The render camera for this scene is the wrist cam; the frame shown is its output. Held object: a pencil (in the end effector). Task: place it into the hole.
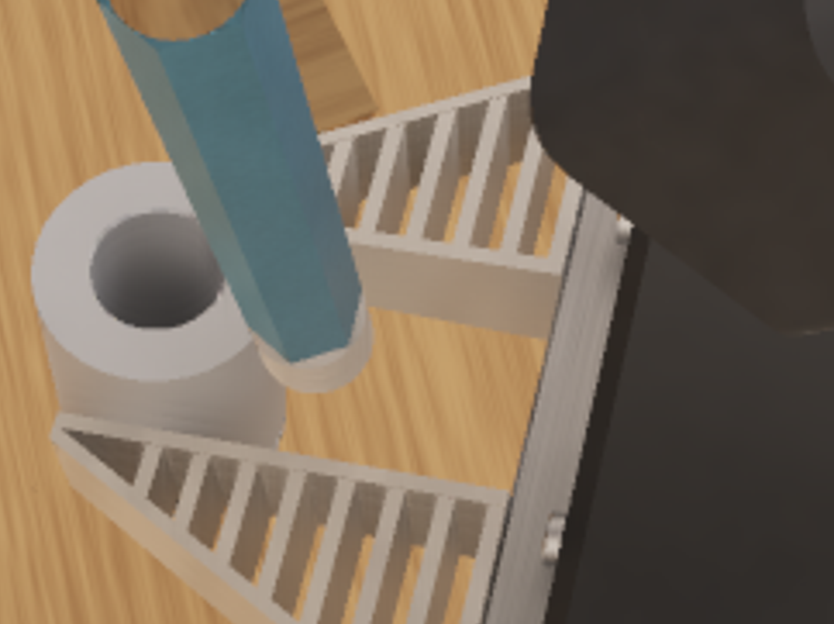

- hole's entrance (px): (157, 268)
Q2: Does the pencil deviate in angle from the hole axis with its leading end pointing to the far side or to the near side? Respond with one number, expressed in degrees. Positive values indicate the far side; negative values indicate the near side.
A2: 9
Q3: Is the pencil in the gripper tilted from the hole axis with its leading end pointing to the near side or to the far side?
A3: far side
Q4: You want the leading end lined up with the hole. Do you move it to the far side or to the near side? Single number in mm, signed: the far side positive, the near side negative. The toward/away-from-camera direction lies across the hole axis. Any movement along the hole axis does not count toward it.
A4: 11.7
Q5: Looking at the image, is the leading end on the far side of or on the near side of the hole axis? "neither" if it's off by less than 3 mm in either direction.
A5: near side
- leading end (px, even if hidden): (317, 341)
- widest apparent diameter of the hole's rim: 135 px
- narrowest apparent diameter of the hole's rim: 117 px
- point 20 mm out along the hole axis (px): (142, 152)
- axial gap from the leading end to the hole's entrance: 5.5 mm
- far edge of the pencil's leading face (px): (313, 298)
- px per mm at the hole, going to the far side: 9.3
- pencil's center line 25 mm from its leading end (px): (281, 244)
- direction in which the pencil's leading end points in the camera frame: [0.11, 0.27, 0.96]
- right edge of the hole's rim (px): (224, 264)
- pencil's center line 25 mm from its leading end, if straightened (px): (317, 194)
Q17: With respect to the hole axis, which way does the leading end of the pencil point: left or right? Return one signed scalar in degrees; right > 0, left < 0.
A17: 7
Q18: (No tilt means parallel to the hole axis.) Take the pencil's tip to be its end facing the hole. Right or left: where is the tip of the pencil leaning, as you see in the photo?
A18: right
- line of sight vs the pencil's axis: 19°
